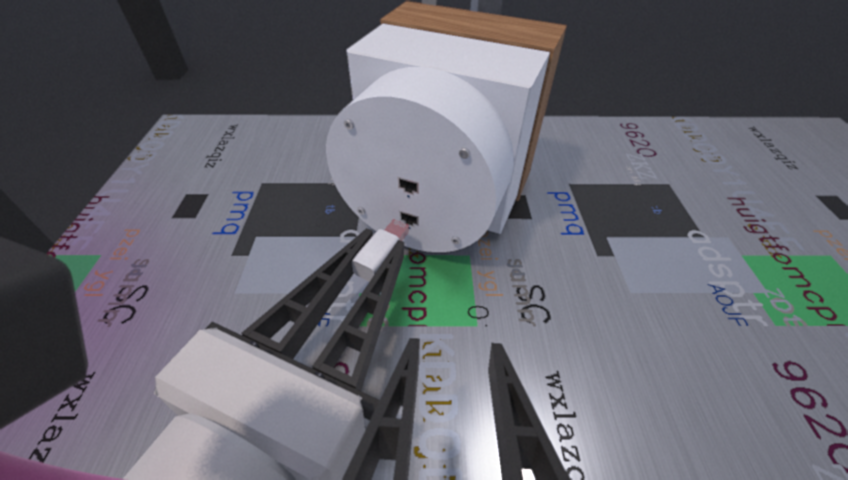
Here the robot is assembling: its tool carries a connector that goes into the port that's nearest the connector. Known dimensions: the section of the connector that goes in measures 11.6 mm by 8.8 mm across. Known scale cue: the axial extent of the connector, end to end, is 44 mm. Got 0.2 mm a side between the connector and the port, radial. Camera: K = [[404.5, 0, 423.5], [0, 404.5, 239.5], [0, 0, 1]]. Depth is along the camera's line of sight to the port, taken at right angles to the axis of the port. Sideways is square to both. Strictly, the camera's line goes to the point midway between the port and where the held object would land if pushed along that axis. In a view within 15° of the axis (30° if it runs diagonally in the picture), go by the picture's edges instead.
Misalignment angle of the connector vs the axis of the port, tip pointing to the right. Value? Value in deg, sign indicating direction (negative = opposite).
4
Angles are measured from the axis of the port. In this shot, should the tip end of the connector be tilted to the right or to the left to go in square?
It should be tilted to the left.
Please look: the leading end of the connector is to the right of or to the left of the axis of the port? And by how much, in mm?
Left, 1.7 mm
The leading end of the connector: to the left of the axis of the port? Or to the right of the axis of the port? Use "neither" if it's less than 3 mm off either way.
neither
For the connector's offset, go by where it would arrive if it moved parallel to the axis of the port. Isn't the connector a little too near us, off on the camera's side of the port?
No
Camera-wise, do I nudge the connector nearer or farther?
nearer
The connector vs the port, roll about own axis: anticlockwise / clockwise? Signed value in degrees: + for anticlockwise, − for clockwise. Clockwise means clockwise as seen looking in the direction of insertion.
-3
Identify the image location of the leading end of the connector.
(401, 225)
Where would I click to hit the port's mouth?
(409, 218)
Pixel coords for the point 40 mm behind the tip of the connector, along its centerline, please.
(367, 267)
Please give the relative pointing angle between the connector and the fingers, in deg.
5 degrees
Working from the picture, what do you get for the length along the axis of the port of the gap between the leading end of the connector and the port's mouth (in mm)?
6.0 mm
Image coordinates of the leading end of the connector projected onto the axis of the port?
(405, 224)
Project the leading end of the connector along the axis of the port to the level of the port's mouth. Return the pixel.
(405, 219)
